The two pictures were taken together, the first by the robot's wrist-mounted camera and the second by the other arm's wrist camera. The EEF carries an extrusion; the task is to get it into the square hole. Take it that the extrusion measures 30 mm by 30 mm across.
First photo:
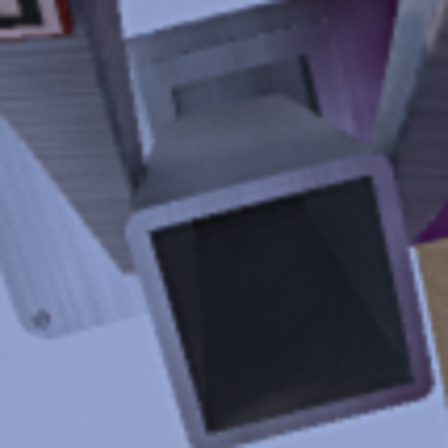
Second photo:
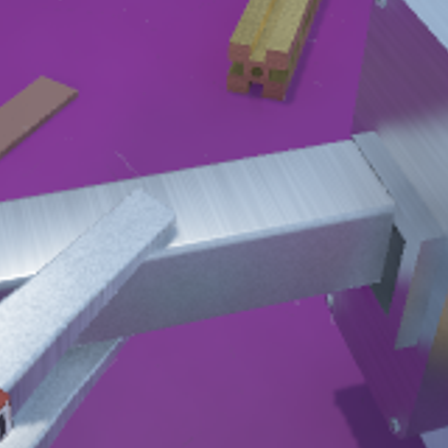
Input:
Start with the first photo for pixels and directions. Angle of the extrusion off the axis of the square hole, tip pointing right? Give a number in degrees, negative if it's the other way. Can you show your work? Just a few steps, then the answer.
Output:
Tip at (237, 172)
50 mm back along its center line: (252, 212)
If it were straight, that would be at (252, 213)
The difference has a component of 0.2 px left
At about 5.85 px/mm, that's 0.2 / 5.85 = 0.0 mm
Its rear end leans asin(0.0 / 50) = 0° that way
Final answer: 0
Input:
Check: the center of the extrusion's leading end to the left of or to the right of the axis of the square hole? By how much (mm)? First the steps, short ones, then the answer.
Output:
Tip at (237, 172), square hole at (255, 136)
Gap along the axis ≈ 0.2 mm
Pushed straight in, it lands at (237, 172)
Its miss has a component of 17.9 px left
Scale that way ≈ 4.57 px/mm
Offset = 17.9 / 4.57 = 3.9 mm
Final answer: Left, 3.9 mm
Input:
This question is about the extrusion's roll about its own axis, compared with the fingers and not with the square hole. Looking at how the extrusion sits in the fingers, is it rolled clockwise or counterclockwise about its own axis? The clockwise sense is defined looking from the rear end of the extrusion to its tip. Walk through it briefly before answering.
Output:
Across its tip, its midline runs from (171, 190) to (303, 156)
Square in the fingers, that would run from (169, 174) to (305, 172)
So it's rolled about 14° counterclockwise
Final answer: Counterclockwise
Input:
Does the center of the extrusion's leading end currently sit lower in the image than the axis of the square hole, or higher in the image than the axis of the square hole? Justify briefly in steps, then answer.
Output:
Tip at (237, 172), square hole at (255, 136)
Gap along the axis ≈ 0.2 mm
Pushed straight in, it lands at (237, 172)
Its miss has a component of 36.4 px toward the bottom of the picture
Scale that way ≈ 4.47 px/mm
Offset = 36.4 / 4.47 = 8.1 mm
Final answer: Lower
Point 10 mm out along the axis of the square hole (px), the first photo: (259, 141)
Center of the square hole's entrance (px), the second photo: (372, 242)
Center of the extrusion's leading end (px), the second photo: (364, 210)
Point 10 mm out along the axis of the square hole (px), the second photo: (339, 248)
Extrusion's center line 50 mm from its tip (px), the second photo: (193, 244)
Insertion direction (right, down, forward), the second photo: [0.96, -0.17, 0.22]
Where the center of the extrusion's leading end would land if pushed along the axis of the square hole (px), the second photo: (365, 210)
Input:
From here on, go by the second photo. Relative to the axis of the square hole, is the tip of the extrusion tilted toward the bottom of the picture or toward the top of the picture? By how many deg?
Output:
0°
